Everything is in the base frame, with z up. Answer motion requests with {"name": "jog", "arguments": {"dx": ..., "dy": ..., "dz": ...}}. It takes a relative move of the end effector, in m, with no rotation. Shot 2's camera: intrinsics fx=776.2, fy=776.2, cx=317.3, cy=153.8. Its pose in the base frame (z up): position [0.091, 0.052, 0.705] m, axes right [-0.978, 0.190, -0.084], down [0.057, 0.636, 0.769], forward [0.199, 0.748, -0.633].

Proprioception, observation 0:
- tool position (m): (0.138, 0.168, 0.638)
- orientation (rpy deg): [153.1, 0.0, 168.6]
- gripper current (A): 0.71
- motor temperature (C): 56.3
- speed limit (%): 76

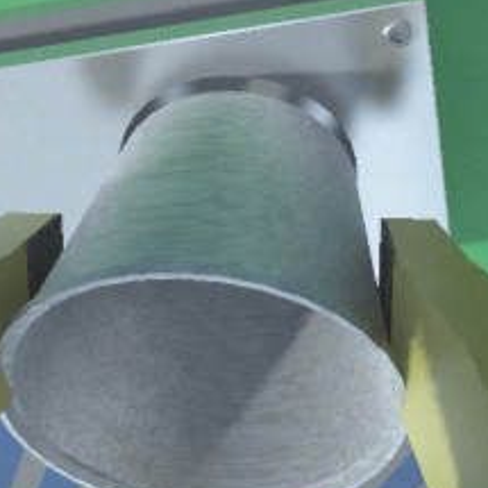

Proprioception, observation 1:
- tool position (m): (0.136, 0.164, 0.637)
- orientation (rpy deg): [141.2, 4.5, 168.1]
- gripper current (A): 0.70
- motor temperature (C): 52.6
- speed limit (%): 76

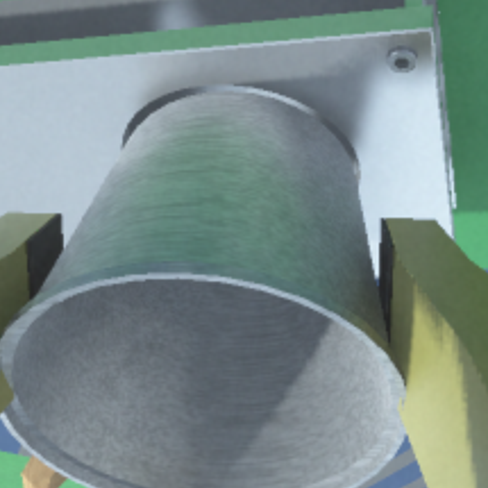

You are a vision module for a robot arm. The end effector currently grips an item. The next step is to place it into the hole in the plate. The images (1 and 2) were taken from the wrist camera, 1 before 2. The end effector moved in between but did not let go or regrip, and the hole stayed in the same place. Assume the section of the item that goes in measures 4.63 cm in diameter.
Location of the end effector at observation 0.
(0.138, 0.168, 0.638)
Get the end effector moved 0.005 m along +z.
{"name": "jog", "arguments": {"dx": 0.000, "dy": 0.000, "dz": 0.005}}
